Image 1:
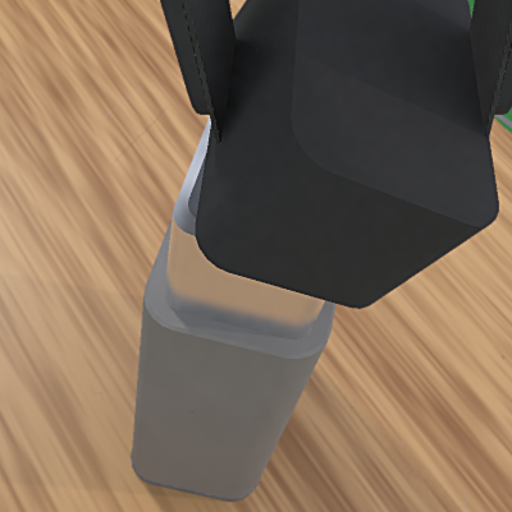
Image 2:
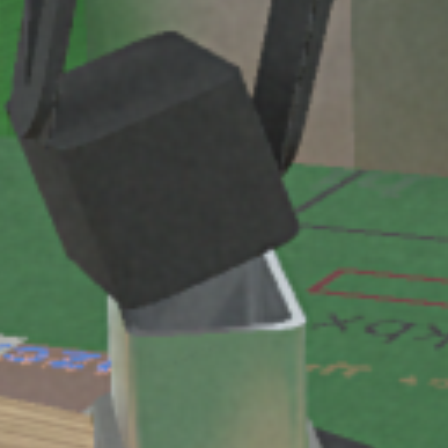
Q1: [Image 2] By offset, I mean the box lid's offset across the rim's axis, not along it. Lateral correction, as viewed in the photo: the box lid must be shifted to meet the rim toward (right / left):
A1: Right
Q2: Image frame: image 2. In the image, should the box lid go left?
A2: No
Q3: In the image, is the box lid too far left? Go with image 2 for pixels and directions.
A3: Yes
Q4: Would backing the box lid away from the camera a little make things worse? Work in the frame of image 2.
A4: Yes
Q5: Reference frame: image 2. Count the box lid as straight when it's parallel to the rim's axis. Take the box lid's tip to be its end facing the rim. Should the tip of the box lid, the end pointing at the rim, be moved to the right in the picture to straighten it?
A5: No
